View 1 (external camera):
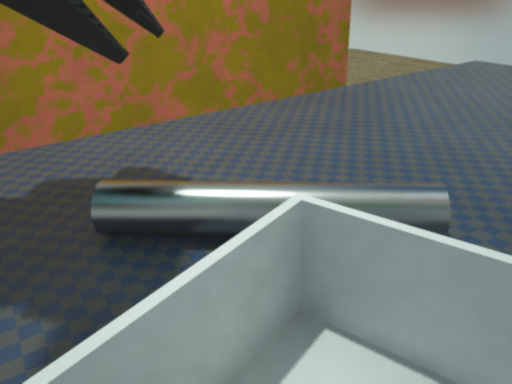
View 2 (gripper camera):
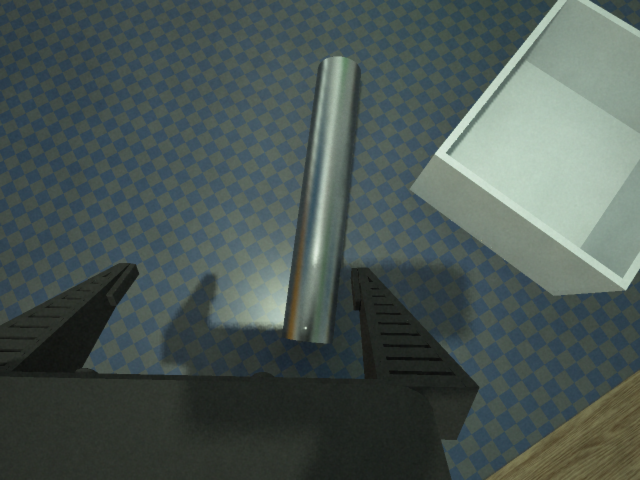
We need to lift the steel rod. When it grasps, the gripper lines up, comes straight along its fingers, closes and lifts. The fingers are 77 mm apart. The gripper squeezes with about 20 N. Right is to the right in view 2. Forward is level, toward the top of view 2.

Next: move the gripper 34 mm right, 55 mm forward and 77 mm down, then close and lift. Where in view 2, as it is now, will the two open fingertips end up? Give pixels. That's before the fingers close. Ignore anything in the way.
(267, 195) and (393, 197)

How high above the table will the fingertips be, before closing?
17 mm

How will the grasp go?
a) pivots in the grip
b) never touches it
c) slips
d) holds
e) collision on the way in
d

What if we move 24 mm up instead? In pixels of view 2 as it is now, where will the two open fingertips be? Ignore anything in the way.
(97, 258) and (357, 263)
